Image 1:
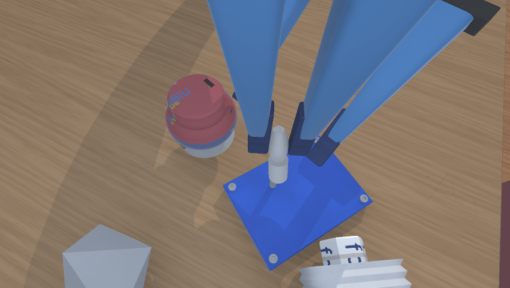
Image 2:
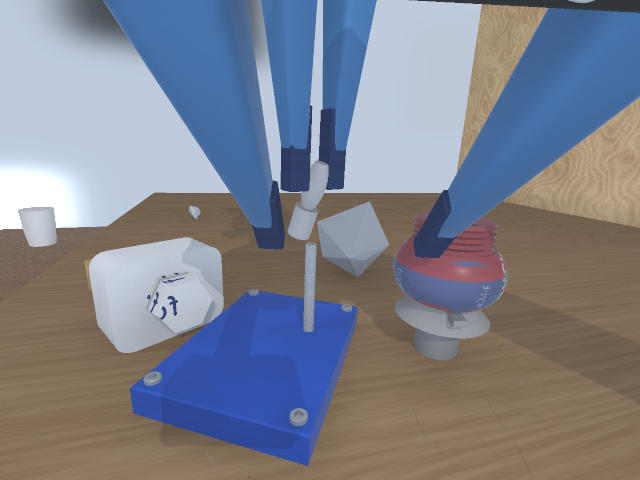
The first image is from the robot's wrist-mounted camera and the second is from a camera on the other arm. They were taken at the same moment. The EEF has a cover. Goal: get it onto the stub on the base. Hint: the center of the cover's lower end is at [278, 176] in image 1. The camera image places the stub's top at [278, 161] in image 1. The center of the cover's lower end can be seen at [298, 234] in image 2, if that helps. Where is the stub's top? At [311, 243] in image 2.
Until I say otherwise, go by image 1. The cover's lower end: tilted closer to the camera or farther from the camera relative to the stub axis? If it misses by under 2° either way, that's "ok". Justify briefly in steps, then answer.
If it were straight, the cover would be seen about 22° from end-on
It's seen about 39° from end-on
Its top leans 39 - 22 = 17° farther from the camera, so its lower end points closer to the camera
Answer: closer

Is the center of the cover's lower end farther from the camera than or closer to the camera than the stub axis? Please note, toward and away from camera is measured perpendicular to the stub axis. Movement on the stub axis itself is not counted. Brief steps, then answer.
Image 1: lower end at [278, 176], stub at [278, 161]
Image 2: lower end at [298, 234], stub at [311, 243]
Let g be the gap along the axis, d the offset away from image 1's camera, and s the offset to the right in image 1
s ≈ 2.0 mm
In image 1 it looks -8.8 mm out along the axis: 0.42 g + 0.91 d - 0.01 s = -8.8
In image 2 it looks 4.2 mm out along the axis: 0.96 g - 0.25 d - 0.12 s = 4.2
Solving: g = 1.9 mm, d = -10.5 mm
Answer: closer

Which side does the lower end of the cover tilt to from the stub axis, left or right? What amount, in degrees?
right, 10°
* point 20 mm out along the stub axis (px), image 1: [282, 146]
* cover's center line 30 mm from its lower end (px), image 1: [278, 139]
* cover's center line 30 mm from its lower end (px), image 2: [317, 177]
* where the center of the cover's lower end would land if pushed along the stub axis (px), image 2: [298, 238]
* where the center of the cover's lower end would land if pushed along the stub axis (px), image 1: [277, 177]
